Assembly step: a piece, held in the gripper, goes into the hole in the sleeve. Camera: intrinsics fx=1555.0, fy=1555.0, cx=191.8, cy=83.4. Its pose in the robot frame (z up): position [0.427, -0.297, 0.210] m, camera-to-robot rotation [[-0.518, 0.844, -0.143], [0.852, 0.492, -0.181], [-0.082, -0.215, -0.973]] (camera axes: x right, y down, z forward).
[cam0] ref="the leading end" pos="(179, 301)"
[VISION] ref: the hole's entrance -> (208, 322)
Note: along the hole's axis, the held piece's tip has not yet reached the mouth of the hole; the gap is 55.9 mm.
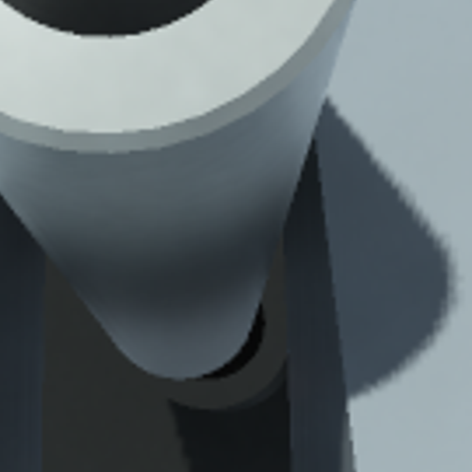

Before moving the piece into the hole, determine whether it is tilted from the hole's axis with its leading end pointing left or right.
left
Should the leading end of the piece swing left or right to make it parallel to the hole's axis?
right
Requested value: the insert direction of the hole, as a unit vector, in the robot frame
[0.00, 0.00, -1.00]
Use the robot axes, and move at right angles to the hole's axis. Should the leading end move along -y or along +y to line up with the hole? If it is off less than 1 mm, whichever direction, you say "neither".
-y
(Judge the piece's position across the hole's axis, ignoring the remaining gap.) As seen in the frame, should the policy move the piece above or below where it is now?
Above
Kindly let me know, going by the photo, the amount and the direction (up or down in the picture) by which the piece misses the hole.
Down, 2 mm
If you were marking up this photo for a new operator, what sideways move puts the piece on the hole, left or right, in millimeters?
Left, 2 mm
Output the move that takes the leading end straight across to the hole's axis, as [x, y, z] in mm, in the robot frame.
[-0.8, -2.5, 0.0]
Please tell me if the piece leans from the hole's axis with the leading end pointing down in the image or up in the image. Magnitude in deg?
down, 1 degree
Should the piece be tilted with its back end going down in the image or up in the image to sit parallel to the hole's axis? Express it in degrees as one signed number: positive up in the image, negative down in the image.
-1
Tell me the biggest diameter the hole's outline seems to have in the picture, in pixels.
113 px
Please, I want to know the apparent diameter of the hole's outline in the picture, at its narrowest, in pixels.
111 px
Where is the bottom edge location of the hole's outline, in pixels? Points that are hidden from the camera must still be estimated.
(208, 379)
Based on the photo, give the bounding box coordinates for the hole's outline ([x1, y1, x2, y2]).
[153, 266, 264, 379]
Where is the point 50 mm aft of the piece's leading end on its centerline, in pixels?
(161, 195)
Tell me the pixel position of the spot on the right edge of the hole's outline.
(264, 322)
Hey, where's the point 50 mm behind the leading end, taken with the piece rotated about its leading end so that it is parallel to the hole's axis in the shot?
(85, 219)
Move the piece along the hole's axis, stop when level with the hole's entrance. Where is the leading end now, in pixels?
(223, 340)
